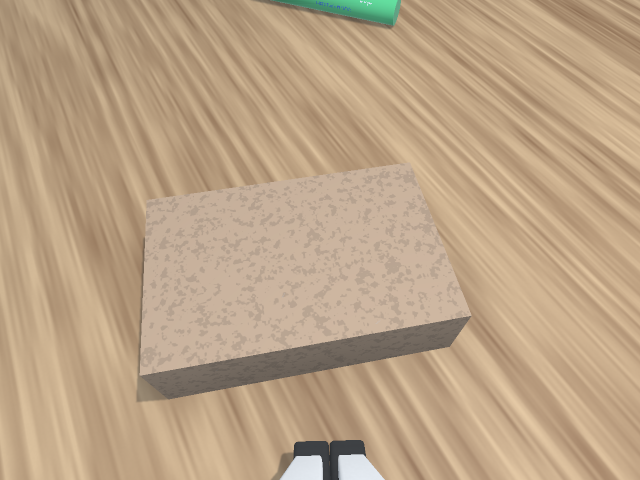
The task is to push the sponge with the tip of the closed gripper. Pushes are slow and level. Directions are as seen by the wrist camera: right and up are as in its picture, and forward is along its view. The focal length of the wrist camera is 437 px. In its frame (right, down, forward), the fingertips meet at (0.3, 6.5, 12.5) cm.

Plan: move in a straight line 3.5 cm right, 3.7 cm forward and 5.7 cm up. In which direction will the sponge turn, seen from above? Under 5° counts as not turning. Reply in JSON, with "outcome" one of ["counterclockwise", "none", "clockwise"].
{"outcome": "counterclockwise"}

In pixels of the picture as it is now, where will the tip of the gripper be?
(422, 259)

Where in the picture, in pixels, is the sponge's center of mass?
(297, 272)

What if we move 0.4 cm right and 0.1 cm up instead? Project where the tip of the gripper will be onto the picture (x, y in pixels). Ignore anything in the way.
(342, 465)
